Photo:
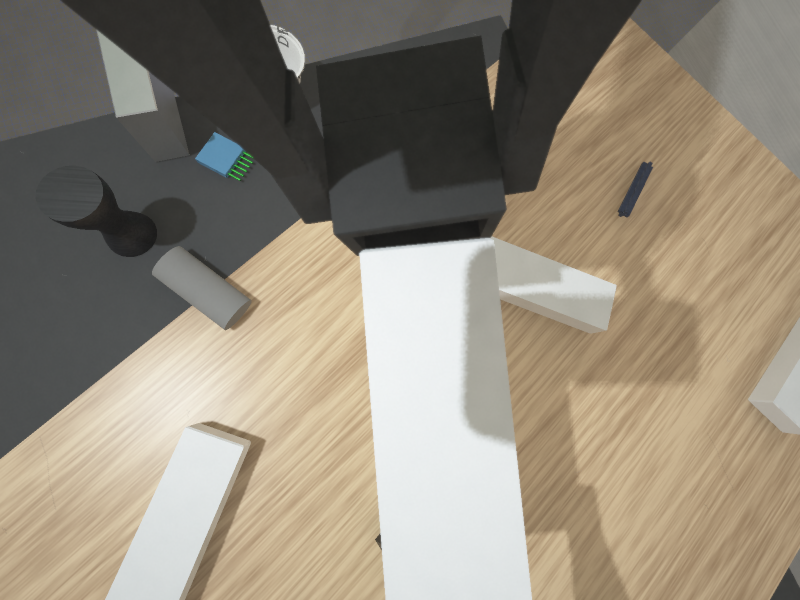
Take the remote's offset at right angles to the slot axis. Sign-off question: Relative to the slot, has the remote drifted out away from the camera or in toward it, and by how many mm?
In toward the camera, 2 mm

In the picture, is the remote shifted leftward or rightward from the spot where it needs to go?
It's shifted rightward.

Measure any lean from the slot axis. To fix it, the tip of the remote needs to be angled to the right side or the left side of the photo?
It needs to be angled to the left side.

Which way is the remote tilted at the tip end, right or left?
Right
